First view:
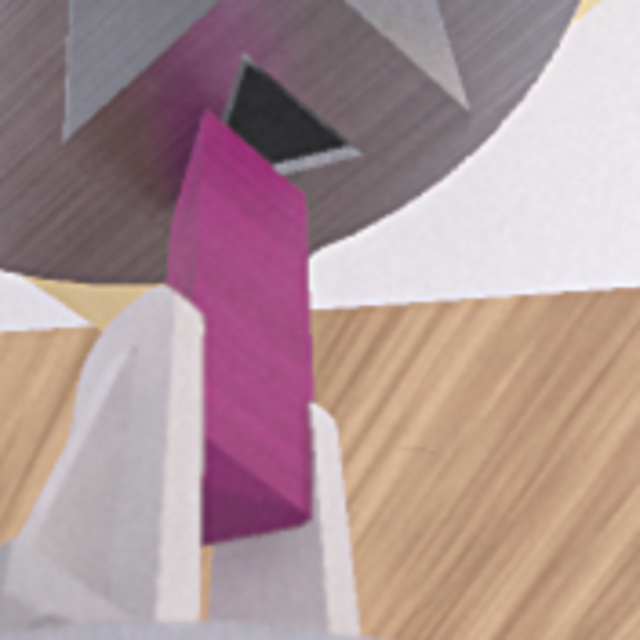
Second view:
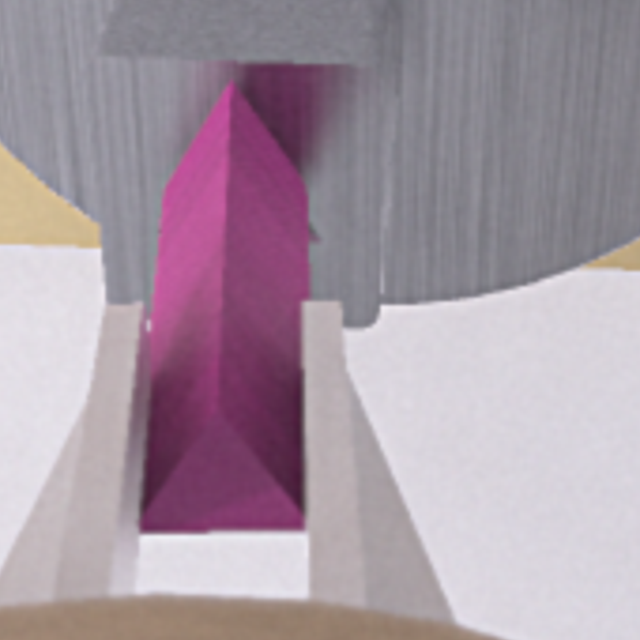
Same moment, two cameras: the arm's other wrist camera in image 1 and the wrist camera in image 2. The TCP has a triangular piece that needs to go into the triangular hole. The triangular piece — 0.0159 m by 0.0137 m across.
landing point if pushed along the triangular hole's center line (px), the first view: [226, 171]
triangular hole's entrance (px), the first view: [268, 135]
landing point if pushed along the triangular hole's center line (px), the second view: [235, 148]
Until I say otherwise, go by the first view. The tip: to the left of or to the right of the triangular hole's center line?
left
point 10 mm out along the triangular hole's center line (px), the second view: [226, 250]
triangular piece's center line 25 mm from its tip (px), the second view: [228, 289]
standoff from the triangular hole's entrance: 0.0010 m
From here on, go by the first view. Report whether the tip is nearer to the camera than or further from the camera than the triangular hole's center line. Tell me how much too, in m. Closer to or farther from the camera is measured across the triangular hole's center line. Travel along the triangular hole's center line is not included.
0.0043 m further
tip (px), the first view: [227, 176]
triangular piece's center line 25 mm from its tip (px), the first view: [223, 308]
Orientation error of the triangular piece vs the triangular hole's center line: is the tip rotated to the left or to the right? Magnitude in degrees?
4 degrees right
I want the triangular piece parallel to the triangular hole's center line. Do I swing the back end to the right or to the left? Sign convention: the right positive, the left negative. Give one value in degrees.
4
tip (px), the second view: [234, 152]
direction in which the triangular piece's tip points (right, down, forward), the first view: [-0.02, -0.55, 0.84]
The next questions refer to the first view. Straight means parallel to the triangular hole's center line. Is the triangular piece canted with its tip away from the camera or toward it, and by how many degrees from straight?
Tip away from the camera, 5°
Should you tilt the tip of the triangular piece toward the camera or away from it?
toward
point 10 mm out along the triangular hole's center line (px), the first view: [275, 188]
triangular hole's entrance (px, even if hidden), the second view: [237, 198]
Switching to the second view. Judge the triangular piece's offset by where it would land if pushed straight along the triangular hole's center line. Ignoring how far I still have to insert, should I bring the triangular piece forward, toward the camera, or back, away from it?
I should bring it back.
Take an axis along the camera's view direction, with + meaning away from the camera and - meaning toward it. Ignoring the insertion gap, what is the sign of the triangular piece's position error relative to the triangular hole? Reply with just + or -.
-
